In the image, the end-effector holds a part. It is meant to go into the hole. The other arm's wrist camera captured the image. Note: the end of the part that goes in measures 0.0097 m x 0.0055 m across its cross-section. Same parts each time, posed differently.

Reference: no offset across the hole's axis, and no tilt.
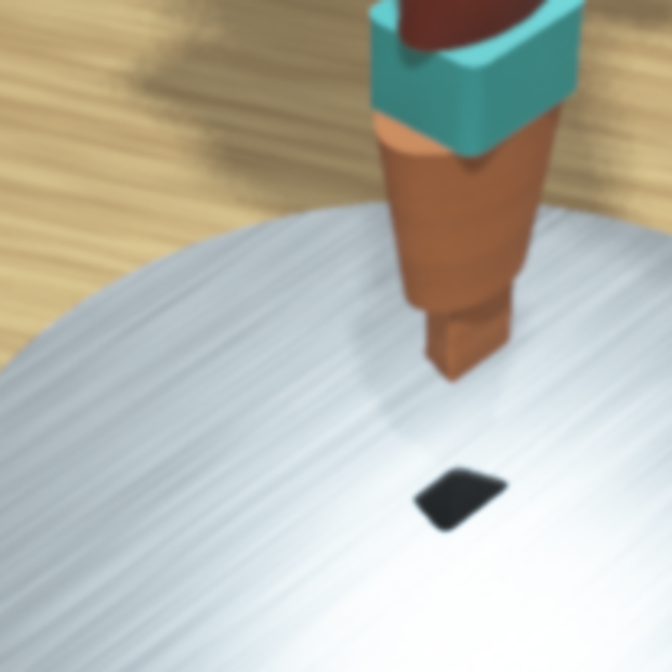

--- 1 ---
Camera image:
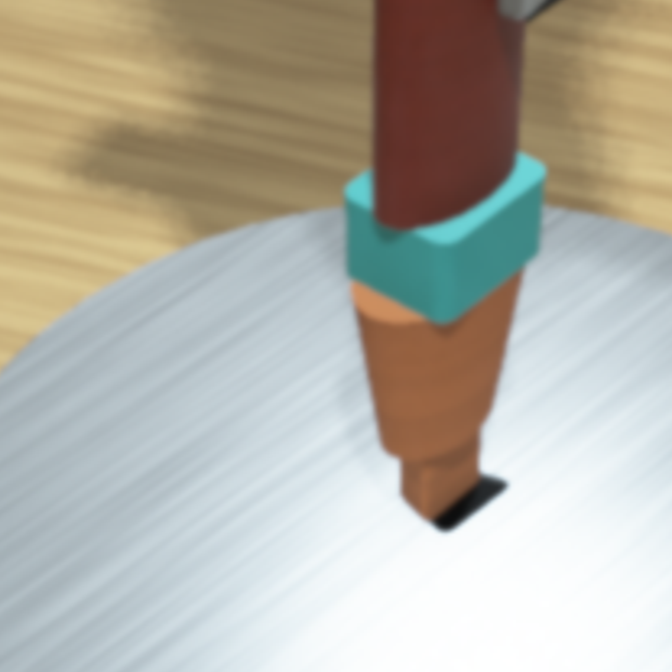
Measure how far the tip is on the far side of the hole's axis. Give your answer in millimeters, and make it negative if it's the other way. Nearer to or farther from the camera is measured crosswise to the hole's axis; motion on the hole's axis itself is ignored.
-0.2

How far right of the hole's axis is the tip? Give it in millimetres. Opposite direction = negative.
-2.4

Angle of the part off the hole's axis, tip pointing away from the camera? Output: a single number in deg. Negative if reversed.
0.0

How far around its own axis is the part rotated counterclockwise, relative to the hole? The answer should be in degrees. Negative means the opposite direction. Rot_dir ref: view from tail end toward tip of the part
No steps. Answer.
2.3
